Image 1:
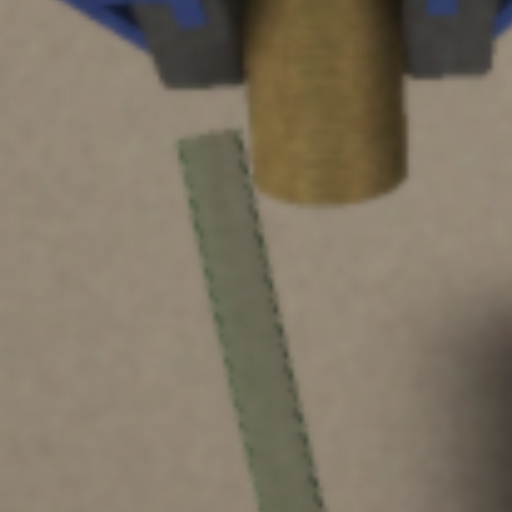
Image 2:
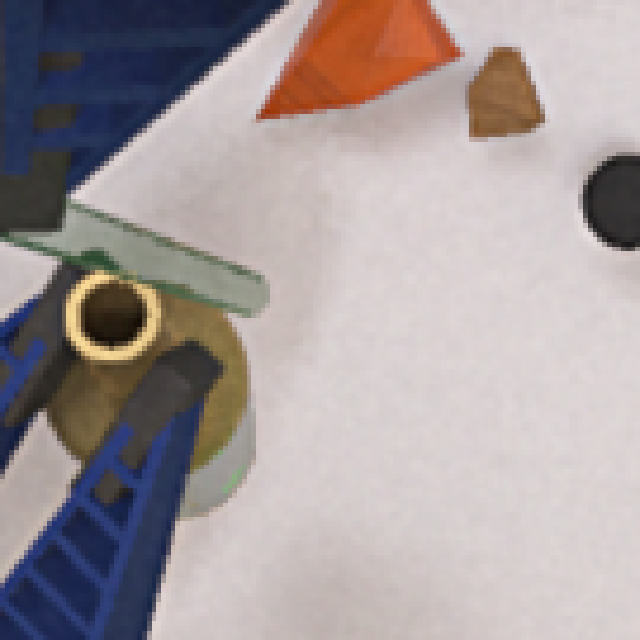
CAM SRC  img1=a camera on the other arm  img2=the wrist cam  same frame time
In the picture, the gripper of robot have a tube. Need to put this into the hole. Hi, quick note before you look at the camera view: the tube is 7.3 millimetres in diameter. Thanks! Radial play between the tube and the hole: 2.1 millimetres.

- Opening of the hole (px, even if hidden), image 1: (330, 174)
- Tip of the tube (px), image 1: (207, 134)
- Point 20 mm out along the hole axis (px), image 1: (342, 349)
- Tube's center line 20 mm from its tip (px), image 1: (245, 310)
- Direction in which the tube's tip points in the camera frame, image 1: [-0.20, -0.98, 0.06]
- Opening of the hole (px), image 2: (112, 314)
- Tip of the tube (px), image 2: (249, 294)
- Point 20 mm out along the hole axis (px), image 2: (95, 279)
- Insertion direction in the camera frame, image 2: [0.17, 0.40, 0.90]
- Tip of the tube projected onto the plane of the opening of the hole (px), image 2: (249, 297)
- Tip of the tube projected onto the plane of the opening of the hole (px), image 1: (206, 117)
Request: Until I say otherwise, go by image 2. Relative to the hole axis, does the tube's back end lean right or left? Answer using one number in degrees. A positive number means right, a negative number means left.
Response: -21.2
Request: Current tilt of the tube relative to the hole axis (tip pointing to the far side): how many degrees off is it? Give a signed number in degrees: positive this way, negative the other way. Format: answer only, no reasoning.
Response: 1.5
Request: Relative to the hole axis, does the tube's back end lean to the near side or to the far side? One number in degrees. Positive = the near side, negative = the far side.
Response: 1.5
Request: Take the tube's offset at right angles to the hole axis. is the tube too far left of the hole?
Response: no
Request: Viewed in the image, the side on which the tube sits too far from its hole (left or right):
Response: Right
